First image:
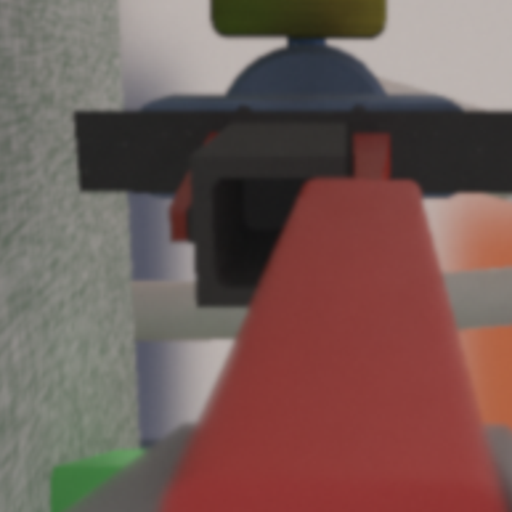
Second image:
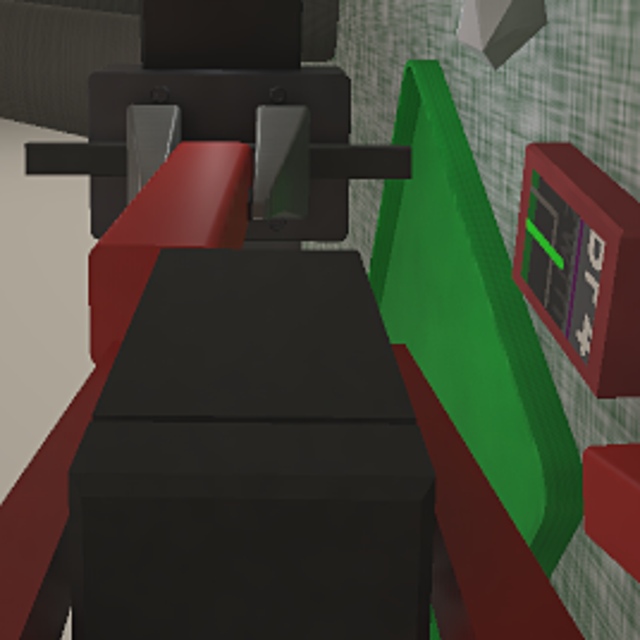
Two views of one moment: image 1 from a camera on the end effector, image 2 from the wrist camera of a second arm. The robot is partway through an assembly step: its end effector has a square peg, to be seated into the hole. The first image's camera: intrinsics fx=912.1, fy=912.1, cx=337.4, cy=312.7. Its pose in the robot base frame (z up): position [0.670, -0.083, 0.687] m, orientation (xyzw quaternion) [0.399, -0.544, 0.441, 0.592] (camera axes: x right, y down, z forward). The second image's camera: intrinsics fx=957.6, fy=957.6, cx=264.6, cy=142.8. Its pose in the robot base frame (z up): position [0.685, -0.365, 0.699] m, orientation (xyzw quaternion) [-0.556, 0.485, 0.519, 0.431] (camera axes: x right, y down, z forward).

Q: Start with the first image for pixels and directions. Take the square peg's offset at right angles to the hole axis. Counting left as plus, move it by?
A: 16 mm

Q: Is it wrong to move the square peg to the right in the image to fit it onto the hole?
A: Yes
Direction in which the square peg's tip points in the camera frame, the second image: [-0.04, 0.15, -0.99]
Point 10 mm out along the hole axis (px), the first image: (264, 246)
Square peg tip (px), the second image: (152, 307)
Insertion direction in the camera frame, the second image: [0.00, 0.16, -0.99]
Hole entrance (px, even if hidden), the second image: (259, 343)
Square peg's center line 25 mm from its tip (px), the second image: (174, 261)
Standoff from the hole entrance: 10 mm
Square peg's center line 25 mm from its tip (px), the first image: (357, 278)

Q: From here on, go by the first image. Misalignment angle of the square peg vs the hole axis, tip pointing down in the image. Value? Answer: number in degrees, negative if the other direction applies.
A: -1

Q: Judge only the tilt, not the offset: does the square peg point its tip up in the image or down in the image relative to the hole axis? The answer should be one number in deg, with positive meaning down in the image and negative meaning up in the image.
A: -1
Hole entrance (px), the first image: (269, 233)
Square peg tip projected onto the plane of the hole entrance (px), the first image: (359, 225)
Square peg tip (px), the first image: (360, 237)
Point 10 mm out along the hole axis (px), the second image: (259, 318)

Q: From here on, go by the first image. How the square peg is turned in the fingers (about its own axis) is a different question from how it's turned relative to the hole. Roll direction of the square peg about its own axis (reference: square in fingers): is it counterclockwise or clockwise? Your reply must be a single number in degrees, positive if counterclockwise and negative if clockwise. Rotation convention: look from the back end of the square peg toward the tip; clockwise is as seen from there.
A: 0

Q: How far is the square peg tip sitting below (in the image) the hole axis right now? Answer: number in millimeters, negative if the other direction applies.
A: -1

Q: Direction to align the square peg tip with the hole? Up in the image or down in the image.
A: Down

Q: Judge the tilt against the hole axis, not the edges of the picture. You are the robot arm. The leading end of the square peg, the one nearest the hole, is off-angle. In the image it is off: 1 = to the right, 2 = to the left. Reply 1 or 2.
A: 1

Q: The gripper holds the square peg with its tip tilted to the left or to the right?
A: The tip is tilted to the right.
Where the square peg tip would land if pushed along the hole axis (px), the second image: (144, 331)
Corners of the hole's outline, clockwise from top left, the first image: (210, 177), (325, 177), (325, 288), (215, 287)
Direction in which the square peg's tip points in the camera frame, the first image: [0.04, -0.30, 0.95]

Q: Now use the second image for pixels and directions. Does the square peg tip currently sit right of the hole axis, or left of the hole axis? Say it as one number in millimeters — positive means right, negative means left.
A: -16

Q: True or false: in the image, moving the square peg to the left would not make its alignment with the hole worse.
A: False
